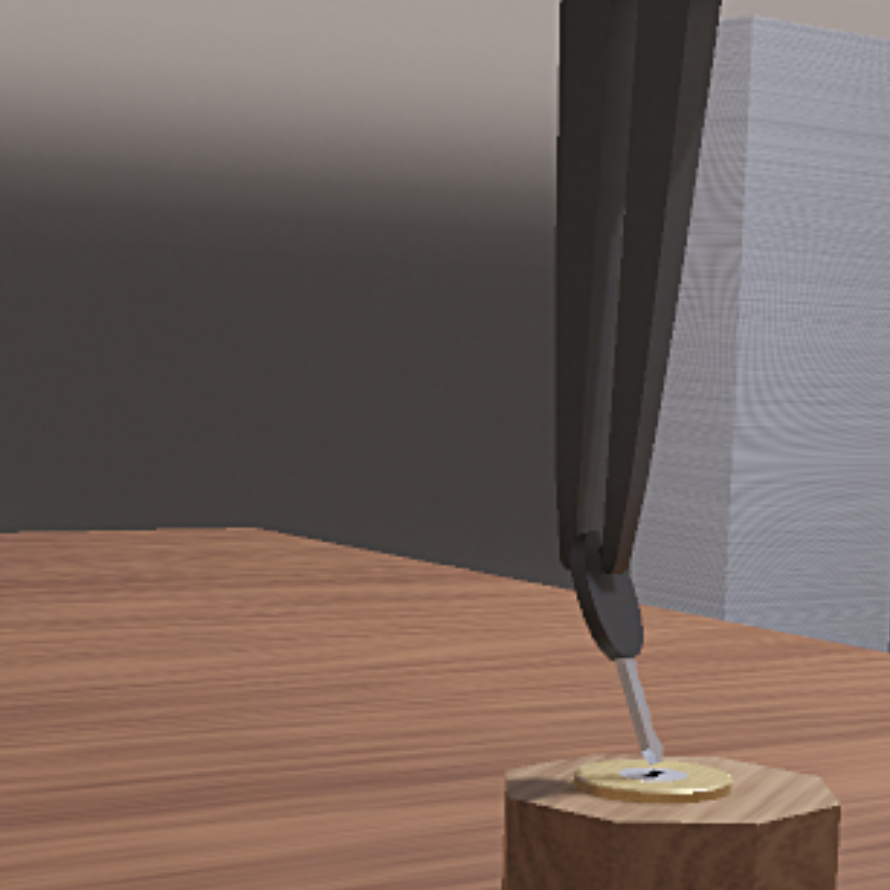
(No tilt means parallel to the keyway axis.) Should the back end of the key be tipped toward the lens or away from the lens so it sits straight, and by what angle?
Toward the lens, 11°
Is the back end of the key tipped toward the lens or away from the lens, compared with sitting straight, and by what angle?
Away from the lens, 11°
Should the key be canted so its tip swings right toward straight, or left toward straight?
Left
